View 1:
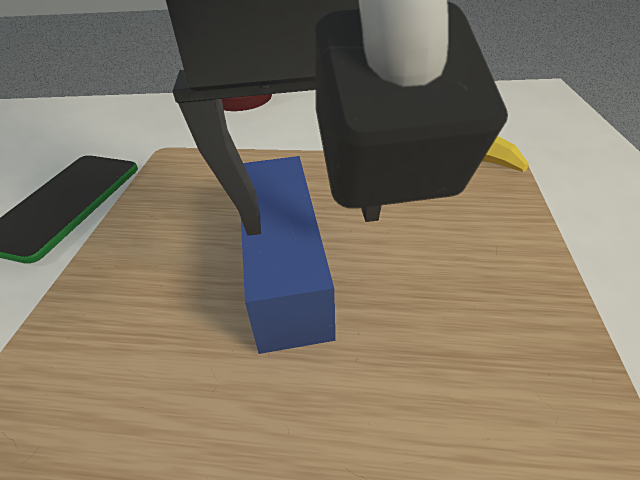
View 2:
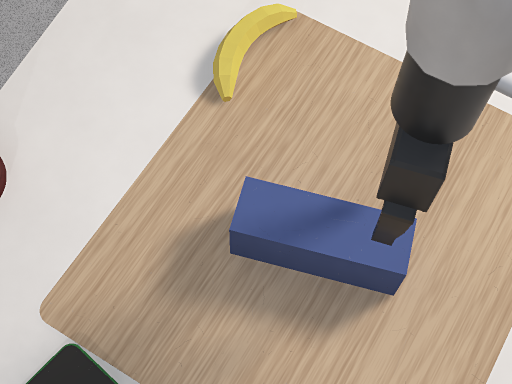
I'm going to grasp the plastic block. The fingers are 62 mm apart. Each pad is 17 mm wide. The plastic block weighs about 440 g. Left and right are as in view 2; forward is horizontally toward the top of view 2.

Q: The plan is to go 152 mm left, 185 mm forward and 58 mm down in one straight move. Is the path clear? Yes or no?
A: Yes
